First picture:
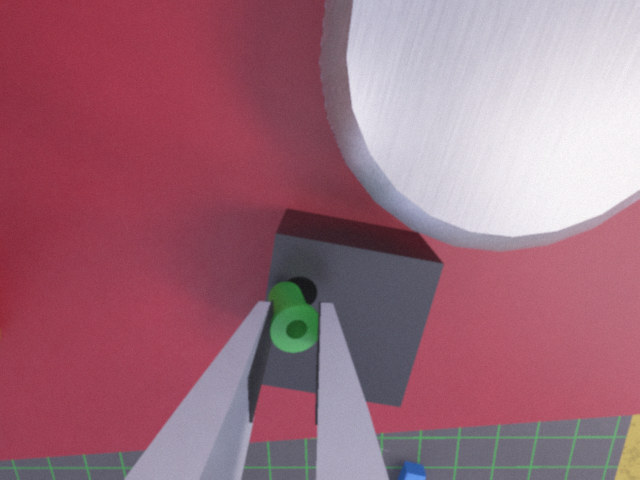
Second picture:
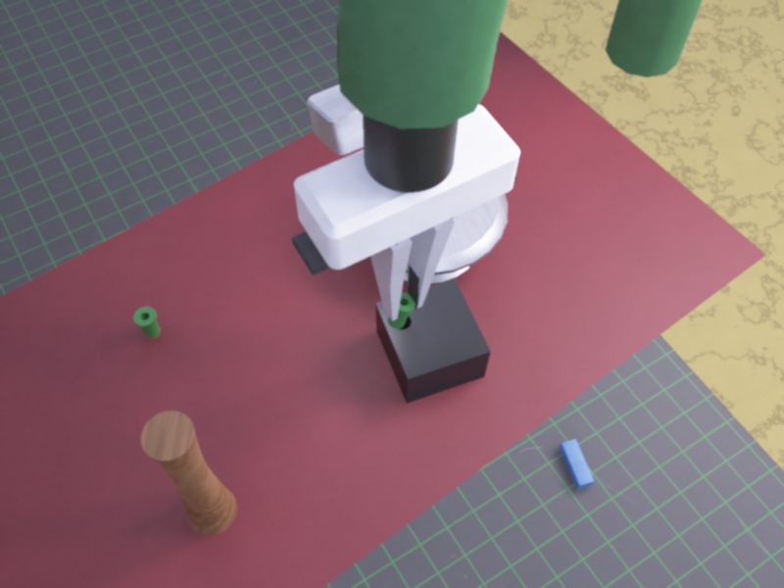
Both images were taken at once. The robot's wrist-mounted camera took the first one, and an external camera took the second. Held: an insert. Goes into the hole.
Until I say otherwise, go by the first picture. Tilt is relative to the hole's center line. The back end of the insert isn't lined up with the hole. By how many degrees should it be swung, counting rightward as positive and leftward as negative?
-15°
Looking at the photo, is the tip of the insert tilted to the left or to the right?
To the left.
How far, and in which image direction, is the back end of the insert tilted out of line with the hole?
15° to the right
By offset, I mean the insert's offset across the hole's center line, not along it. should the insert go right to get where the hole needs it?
yes
